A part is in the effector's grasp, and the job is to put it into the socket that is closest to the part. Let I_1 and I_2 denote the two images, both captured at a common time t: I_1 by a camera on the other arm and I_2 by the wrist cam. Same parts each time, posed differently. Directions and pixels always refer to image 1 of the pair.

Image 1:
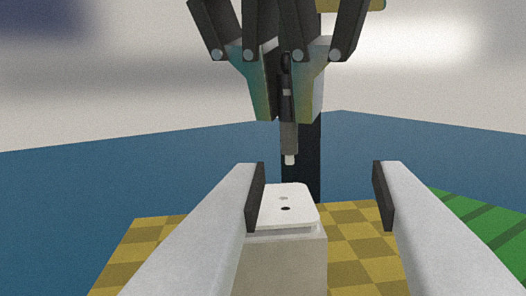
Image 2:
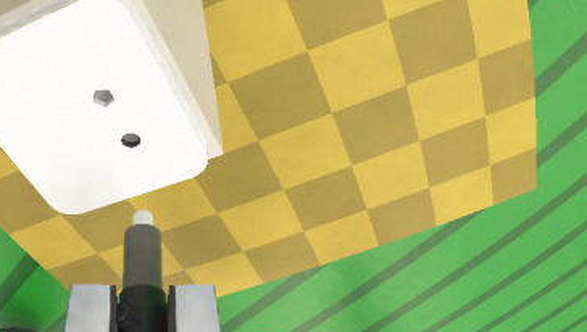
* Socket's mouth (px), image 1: (285, 208)

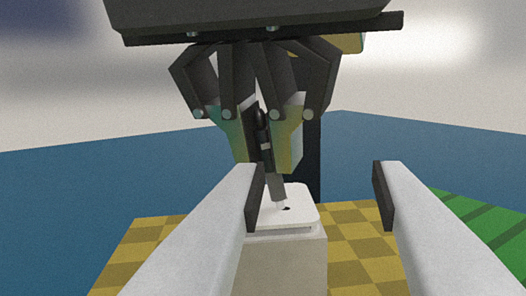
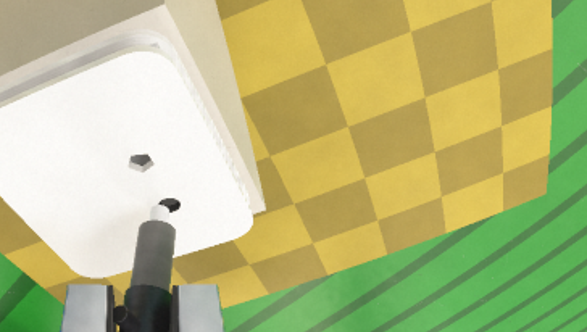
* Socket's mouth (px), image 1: (285, 208)
